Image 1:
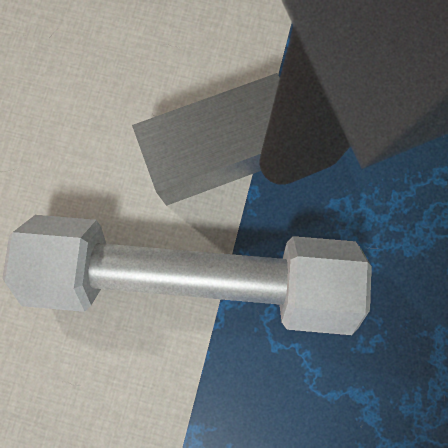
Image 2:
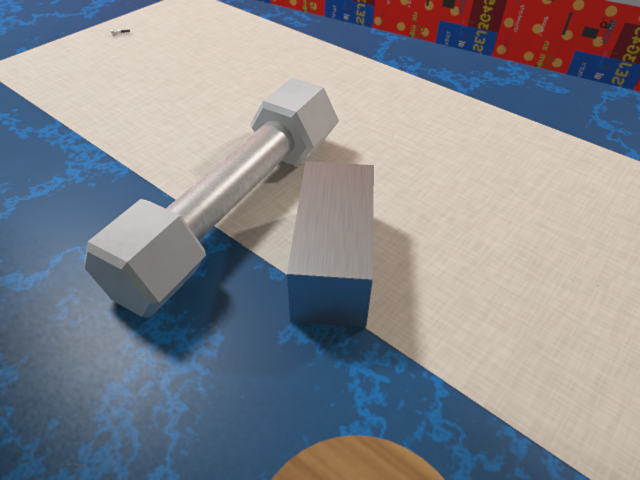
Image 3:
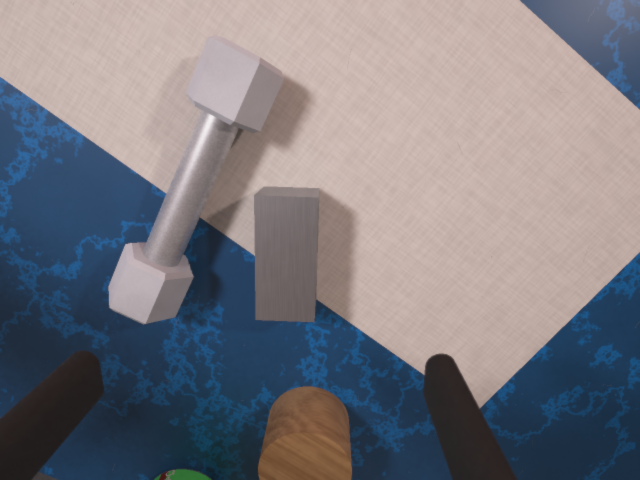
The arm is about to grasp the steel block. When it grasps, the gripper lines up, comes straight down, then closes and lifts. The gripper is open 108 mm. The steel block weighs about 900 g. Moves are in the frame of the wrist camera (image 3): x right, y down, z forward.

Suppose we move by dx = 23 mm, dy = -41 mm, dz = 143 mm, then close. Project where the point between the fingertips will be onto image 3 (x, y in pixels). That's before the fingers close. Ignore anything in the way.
(324, 246)

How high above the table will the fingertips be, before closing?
8 mm

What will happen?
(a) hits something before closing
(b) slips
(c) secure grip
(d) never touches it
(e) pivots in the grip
c
